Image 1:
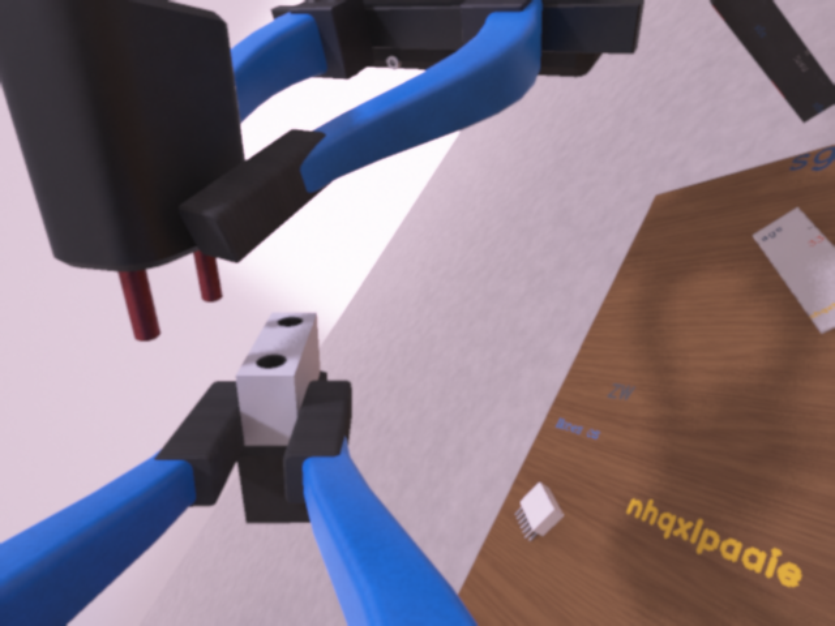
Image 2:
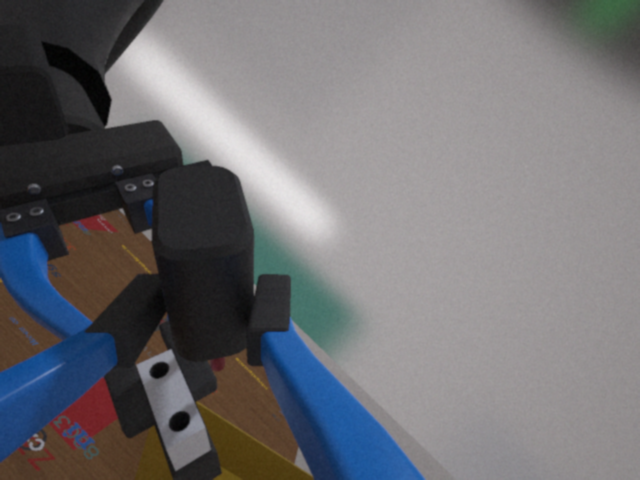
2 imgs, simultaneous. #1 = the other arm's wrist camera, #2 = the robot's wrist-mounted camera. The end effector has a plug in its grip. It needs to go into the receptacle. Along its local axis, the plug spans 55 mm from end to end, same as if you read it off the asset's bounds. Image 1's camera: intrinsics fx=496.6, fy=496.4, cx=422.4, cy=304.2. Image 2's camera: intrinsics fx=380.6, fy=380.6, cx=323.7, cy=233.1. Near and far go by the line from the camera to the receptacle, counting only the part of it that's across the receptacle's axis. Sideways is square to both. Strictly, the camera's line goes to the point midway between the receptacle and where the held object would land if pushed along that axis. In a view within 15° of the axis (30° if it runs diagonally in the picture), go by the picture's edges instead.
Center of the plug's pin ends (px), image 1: x=183, y=317
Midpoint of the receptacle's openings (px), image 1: x=281, y=339
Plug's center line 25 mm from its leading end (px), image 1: x=157, y=191
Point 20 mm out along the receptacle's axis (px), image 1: x=273, y=252
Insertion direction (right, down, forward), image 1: [-0.03, 0.92, 0.39]
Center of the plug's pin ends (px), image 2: x=214, y=340
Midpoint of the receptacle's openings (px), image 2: x=169, y=394
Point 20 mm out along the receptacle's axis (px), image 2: x=156, y=358
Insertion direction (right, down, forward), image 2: [-0.09, 0.76, 0.64]
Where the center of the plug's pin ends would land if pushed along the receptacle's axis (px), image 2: x=217, y=353
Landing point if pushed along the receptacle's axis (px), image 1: x=189, y=351

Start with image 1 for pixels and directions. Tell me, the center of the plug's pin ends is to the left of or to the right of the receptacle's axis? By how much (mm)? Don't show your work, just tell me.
18.6 mm left

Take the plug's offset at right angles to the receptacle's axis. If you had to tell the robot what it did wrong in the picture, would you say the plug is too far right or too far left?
I'd say it's too far left.

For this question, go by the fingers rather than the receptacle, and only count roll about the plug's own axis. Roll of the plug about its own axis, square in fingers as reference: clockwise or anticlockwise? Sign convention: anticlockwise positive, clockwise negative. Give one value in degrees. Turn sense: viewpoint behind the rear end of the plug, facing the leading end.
+15

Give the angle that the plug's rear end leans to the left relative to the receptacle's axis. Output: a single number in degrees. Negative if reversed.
+2

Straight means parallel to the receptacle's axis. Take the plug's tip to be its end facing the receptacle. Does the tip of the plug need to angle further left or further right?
Further left

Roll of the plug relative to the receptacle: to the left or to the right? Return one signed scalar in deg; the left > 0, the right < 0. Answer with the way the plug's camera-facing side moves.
+17
